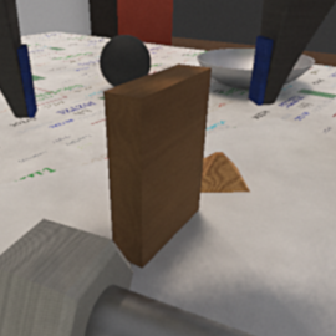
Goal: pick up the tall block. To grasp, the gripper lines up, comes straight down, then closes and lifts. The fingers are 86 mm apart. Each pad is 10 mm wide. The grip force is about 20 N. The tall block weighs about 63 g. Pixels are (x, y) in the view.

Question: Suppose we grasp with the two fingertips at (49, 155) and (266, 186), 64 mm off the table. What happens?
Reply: The fingers miss it, and close on air.
